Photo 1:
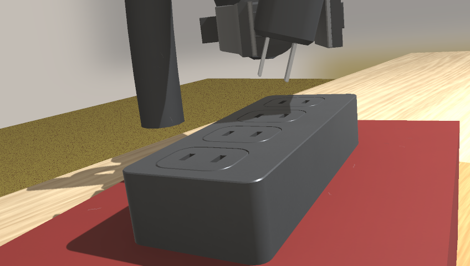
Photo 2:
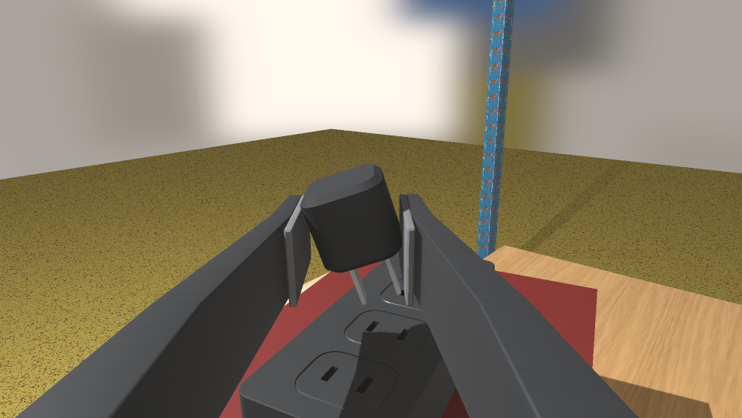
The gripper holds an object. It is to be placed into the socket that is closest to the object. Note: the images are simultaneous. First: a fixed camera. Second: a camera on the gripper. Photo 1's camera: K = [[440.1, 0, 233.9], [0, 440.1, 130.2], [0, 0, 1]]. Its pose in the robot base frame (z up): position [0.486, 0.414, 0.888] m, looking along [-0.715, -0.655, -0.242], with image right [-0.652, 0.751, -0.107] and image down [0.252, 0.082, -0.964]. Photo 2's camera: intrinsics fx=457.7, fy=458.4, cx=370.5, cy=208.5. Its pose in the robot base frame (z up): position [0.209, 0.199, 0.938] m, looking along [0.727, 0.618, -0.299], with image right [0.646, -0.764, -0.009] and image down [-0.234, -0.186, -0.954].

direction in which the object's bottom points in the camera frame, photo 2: [0.31, 0.90, 0.32]
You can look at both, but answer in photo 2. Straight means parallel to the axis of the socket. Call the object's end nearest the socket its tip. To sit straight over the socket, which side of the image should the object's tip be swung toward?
Left
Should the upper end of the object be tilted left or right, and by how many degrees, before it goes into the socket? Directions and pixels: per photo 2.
Right, 18 degrees
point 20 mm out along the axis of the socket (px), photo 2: (387, 281)
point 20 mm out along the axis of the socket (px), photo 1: (267, 73)
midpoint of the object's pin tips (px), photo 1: (272, 78)
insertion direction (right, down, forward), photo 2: [0.01, 0.95, 0.30]
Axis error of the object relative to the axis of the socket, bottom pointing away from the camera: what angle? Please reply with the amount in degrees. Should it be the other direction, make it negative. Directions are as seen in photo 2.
3
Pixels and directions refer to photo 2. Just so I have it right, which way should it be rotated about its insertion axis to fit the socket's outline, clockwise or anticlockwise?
Clockwise
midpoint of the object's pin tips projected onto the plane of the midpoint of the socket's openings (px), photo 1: (275, 113)
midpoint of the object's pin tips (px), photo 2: (381, 295)
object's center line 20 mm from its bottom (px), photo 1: (282, 35)
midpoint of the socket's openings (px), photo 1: (271, 115)
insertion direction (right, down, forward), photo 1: [0.11, 0.96, 0.24]
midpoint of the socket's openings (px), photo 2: (387, 330)
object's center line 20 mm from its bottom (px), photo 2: (363, 246)
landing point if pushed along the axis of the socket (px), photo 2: (381, 336)
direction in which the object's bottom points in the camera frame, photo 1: [-0.20, 0.96, 0.21]
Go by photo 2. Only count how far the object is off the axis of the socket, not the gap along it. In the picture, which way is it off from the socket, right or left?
left
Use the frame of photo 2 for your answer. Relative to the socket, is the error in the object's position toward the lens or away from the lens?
Toward the lens
